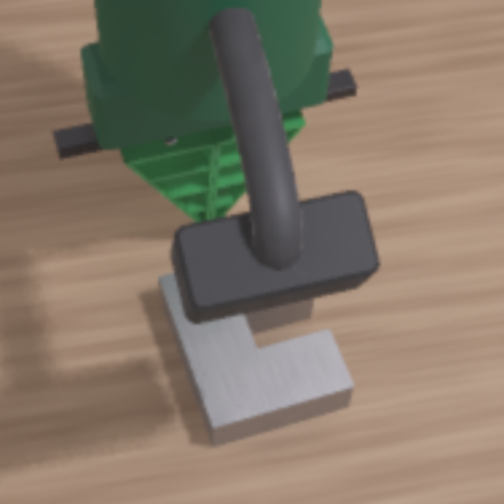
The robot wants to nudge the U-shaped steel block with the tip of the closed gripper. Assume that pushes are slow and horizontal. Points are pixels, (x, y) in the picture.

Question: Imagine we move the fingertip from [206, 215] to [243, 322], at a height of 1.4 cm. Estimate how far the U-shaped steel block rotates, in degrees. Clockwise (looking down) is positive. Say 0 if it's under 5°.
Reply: 0
